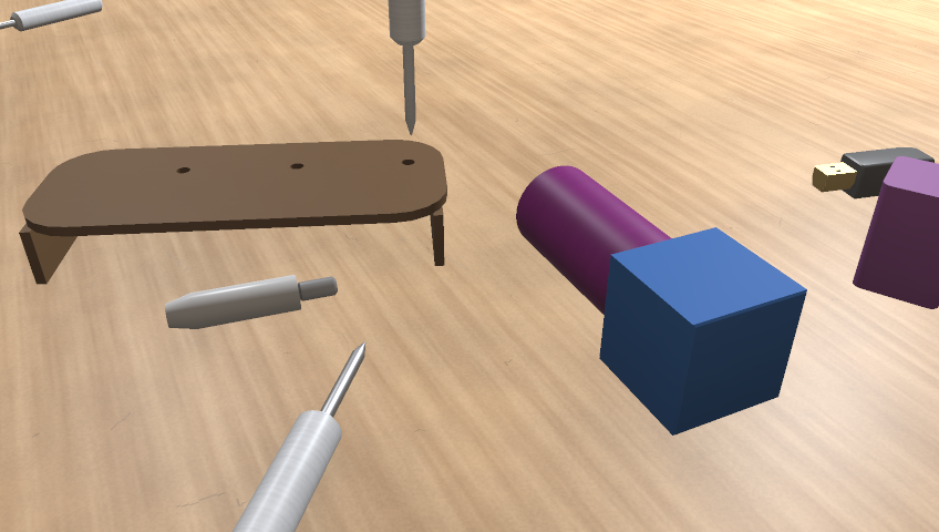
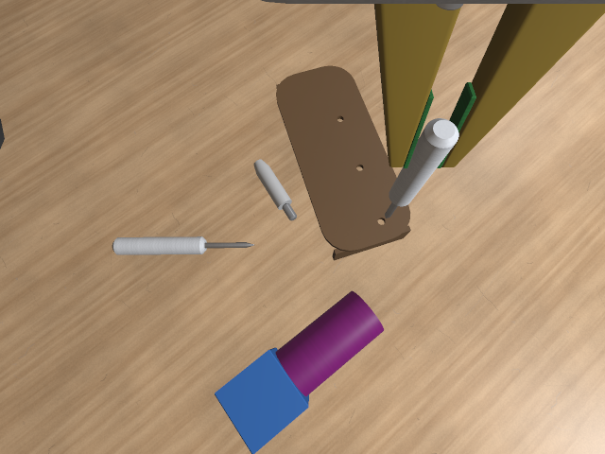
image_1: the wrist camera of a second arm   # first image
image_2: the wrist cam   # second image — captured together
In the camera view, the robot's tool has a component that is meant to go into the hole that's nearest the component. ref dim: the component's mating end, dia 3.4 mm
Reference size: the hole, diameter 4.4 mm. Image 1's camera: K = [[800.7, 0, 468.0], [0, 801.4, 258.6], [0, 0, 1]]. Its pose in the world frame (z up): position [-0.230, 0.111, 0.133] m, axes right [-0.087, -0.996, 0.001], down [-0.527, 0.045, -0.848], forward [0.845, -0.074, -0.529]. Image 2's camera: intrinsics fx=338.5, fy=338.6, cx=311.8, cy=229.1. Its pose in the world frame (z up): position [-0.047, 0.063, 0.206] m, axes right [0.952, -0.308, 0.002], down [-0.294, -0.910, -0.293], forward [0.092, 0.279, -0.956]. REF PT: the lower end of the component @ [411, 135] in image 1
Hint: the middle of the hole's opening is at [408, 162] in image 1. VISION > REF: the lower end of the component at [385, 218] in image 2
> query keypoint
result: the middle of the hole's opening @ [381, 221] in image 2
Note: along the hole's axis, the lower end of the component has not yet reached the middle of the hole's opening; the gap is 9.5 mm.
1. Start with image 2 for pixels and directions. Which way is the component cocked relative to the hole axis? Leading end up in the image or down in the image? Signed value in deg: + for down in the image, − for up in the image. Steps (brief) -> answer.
Leading end at [385, 218]
50 mm back along its center line: [411, 178]
If it were straight, that would be at [411, 178]
The difference has a component of 0.5 px down in the image
At about 2.24 px/mm, that's 0.5 / 2.24 = 0.2 mm
Its tail end leans asin(0.2 / 50) = 0° that way
Final answer: 0
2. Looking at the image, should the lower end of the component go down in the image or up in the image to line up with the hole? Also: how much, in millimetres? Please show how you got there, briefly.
Leading end at [385, 218], hole at [381, 221]
Gap along the axis ≈ 9.5 mm
Pushed straight in, it lands at [382, 223]
Its miss has a component of 2.1 px down in the image
Scale that way ≈ 1.65 px/mm
Offset = 2.1 / 1.65 = 1.3 mm
Final answer: up, 1.3 mm
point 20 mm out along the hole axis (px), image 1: [405, 104]
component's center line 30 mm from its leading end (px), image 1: [408, 42]
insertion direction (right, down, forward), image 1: [0.00, 0.85, 0.53]
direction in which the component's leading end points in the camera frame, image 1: [-0.01, 0.85, 0.53]
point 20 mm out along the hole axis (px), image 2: [389, 209]
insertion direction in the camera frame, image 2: [0.00, 0.29, 0.96]
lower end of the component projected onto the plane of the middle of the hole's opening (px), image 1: [412, 162]
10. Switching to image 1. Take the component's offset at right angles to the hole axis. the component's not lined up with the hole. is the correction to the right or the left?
to the left
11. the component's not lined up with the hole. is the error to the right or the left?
to the right
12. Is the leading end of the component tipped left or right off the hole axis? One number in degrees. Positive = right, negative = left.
0
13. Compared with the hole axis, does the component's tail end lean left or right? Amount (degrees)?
0°
